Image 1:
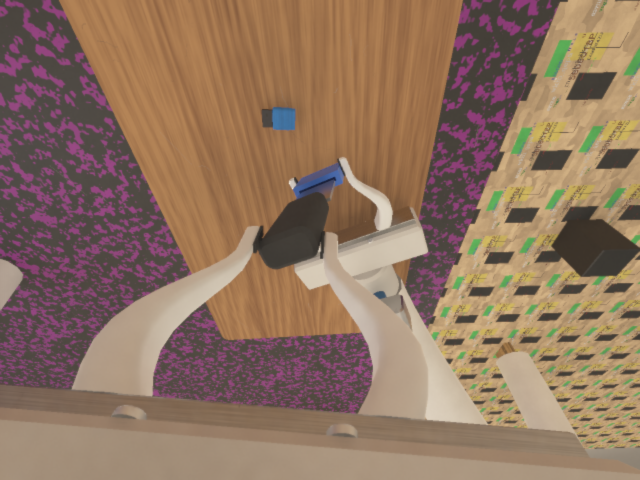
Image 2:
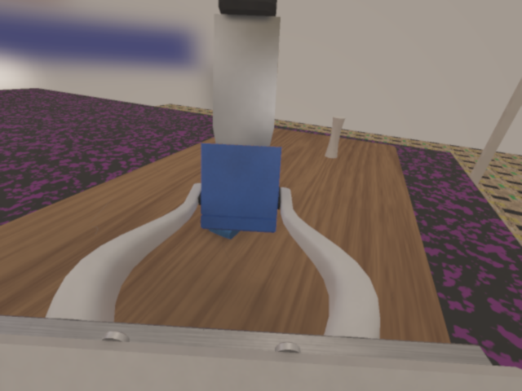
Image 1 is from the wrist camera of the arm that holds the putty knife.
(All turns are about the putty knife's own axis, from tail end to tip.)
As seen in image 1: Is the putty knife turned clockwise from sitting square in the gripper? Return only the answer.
No
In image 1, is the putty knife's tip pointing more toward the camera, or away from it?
Away
